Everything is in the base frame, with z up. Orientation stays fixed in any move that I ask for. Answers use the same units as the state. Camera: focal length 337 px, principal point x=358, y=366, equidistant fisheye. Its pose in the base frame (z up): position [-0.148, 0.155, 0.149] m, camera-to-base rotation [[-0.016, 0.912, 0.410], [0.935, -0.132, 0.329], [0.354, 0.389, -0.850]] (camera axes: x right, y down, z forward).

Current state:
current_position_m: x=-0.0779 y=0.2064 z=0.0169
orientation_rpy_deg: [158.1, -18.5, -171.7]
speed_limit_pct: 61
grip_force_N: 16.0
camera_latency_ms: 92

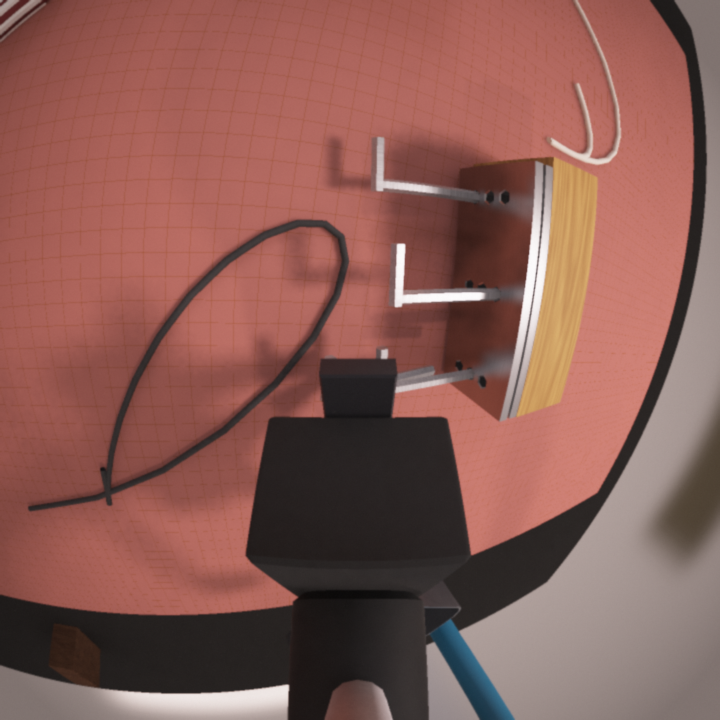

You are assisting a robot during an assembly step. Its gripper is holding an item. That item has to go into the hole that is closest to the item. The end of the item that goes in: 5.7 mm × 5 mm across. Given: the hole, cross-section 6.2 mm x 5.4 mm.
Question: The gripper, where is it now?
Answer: x=-0.0779 y=0.2064 z=0.0169
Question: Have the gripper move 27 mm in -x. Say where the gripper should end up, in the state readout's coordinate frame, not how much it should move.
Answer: x=-0.1049 y=0.2064 z=0.0169
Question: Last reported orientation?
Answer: [158.1, -18.5, -171.7]
